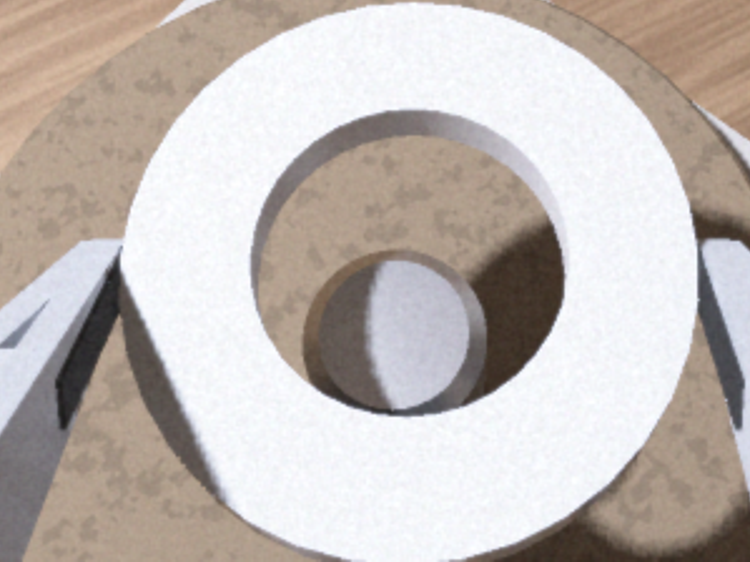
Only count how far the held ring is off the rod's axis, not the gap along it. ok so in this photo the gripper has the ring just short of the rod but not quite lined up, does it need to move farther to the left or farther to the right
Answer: farther to the left

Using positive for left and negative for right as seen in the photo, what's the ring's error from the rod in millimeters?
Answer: -3 mm

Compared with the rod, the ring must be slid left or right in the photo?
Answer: Left

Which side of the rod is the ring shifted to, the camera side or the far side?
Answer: The far side, 2 mm.
